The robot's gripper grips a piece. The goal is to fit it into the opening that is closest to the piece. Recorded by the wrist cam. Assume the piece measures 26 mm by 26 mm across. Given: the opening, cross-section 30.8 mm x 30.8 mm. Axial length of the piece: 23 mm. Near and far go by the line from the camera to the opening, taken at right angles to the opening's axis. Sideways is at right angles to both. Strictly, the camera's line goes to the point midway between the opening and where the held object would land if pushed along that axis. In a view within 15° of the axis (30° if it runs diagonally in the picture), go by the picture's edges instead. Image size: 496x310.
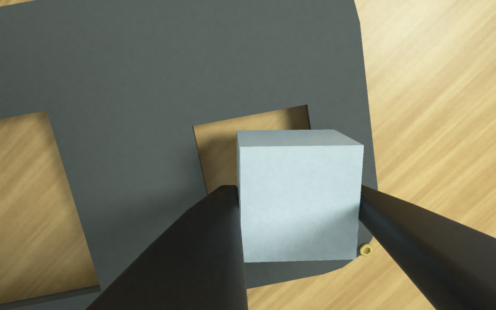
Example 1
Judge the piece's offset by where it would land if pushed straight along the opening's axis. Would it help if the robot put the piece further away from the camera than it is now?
No

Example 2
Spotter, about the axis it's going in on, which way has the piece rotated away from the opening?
Clockwise

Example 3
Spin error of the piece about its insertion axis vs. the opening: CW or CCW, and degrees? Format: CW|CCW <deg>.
CW 10

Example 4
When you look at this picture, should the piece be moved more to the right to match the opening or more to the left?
left

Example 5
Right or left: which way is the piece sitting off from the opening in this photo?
right
